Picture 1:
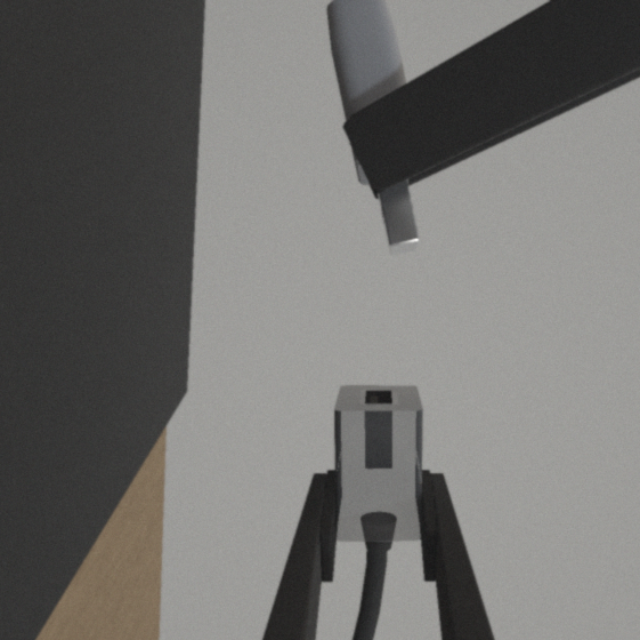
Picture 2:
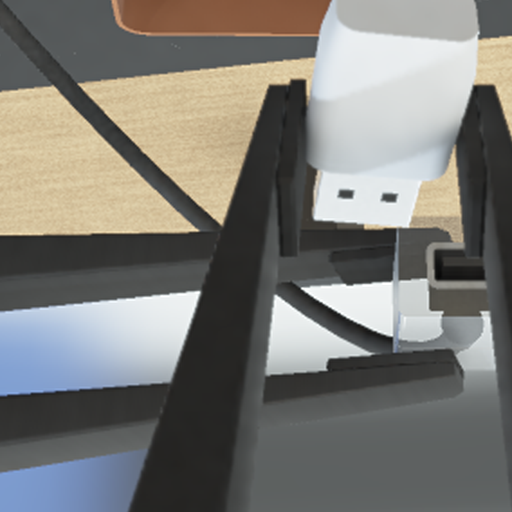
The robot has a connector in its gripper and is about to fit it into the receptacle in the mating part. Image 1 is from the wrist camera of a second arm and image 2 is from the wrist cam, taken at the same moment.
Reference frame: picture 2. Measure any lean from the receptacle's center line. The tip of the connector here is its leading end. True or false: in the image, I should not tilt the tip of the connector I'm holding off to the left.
True
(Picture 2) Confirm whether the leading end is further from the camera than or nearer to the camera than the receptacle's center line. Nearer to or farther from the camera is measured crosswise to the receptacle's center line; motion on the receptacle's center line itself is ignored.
nearer
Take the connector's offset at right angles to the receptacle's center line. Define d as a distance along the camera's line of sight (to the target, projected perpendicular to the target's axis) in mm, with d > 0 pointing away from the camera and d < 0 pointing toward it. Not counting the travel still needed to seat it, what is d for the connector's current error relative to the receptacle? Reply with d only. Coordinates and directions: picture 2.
-6.6
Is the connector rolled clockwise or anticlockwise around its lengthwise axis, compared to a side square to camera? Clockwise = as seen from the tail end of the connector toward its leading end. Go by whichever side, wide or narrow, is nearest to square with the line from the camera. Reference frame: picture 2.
anticlockwise
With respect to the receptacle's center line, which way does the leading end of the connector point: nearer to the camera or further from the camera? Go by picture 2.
nearer
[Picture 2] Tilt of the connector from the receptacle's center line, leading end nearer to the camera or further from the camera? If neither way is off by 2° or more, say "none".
nearer
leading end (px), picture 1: [404, 248]
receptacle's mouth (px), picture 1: [378, 397]
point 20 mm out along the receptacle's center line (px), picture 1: [378, 288]
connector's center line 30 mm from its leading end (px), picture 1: [363, 48]
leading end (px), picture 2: [360, 209]
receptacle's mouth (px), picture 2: [476, 265]
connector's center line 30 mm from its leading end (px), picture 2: [400, 38]
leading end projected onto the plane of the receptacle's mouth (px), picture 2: [358, 291]
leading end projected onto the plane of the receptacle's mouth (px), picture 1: [403, 418]
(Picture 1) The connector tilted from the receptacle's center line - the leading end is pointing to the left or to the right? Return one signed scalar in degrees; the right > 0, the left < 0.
12
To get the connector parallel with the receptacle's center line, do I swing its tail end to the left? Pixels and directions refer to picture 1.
no
